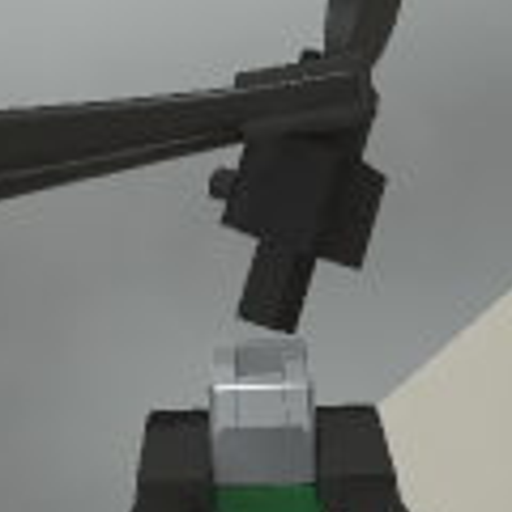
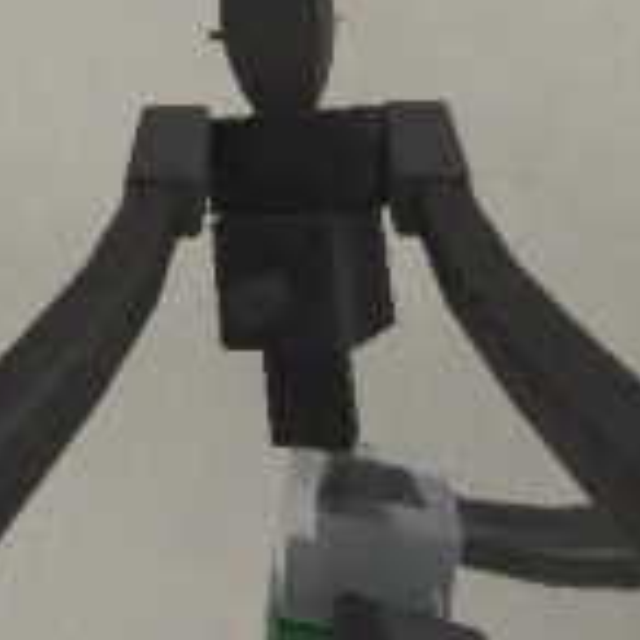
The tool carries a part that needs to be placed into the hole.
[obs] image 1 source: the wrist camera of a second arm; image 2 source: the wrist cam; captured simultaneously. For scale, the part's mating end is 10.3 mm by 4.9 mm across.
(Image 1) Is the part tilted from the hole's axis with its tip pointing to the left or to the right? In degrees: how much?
left, 20 deg
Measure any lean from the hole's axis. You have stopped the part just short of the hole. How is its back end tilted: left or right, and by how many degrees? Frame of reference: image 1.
Right, 20°
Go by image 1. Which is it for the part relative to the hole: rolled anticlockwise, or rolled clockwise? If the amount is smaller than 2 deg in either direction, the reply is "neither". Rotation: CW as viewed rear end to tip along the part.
clockwise
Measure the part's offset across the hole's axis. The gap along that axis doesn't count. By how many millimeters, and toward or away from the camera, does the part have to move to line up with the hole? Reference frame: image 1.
6.1 mm toward the camera.
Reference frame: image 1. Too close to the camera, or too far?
Too far.
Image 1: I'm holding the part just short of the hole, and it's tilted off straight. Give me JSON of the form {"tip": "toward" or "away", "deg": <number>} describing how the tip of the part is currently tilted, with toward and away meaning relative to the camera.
{"tip": "toward", "deg": 14}
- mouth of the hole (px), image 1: (259, 360)
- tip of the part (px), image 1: (267, 327)
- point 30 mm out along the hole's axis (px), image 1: (247, 126)
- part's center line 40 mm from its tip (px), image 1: (351, 46)
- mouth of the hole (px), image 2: (372, 480)
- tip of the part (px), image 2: (320, 442)
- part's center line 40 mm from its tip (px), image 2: (282, 74)
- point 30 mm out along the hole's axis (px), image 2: (409, 219)
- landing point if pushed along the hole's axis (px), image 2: (317, 463)
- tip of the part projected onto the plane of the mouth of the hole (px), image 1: (268, 345)
